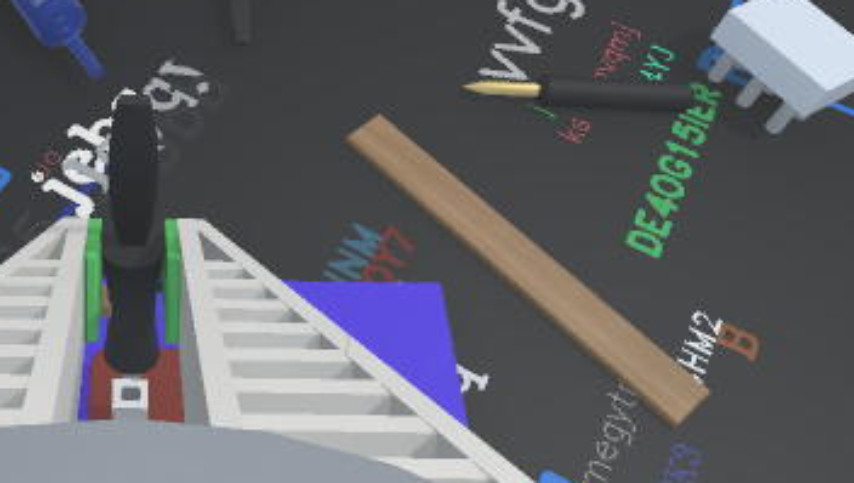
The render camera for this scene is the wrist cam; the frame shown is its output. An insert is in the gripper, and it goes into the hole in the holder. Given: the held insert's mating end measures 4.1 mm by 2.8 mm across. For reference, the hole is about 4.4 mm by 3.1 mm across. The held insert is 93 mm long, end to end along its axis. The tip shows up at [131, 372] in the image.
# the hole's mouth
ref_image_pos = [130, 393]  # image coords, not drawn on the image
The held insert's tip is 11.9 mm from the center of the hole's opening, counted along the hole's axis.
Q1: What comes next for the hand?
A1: It's lined up and straight, so push it straight in.
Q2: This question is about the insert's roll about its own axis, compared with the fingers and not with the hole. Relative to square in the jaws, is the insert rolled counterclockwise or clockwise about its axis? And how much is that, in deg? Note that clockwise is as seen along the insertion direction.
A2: Unclear from this view: somewhere between 6° clockwise and 27° counterclockwise. A closer look or another angle would help.
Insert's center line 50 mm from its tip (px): [132, 255]
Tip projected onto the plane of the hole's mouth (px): [130, 394]
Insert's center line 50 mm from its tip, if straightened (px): [134, 255]
